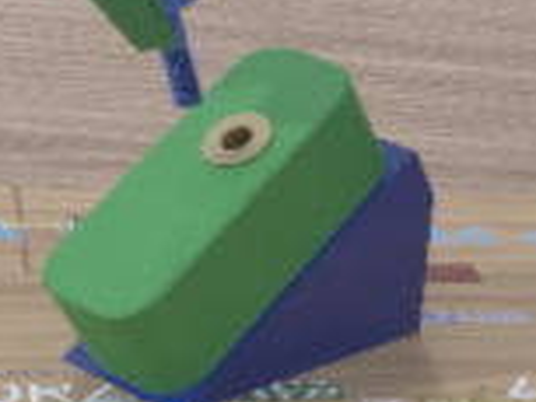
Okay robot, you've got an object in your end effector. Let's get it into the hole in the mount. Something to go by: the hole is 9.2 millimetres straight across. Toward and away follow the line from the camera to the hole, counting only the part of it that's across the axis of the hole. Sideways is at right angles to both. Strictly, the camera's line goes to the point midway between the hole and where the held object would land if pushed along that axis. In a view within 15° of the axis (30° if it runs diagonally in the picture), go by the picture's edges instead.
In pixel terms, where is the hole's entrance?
(236, 138)
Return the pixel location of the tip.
(189, 103)
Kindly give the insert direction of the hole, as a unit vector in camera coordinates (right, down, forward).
[0.24, 0.67, 0.70]
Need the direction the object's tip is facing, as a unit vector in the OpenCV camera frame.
[0.18, 0.90, 0.41]
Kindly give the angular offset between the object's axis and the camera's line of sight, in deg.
71 degrees
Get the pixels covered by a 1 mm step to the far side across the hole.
2.4
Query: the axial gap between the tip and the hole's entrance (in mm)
12.2 mm
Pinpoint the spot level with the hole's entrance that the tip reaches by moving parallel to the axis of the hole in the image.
(207, 135)
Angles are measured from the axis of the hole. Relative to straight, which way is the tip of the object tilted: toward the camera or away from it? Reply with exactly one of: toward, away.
toward
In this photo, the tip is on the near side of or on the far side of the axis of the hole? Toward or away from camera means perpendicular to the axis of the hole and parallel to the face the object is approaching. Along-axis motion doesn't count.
Far side
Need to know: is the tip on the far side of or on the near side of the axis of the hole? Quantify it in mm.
Far side, 6.7 mm
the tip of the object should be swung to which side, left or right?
right
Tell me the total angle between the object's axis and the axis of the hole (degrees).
21 degrees
